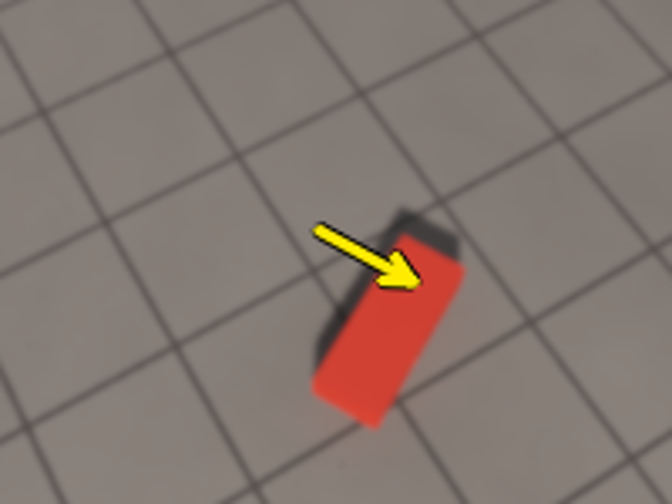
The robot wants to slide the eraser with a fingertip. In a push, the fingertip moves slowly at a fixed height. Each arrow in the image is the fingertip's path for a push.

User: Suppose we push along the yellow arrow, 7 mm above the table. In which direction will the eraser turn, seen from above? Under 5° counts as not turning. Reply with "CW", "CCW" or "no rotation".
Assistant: CW
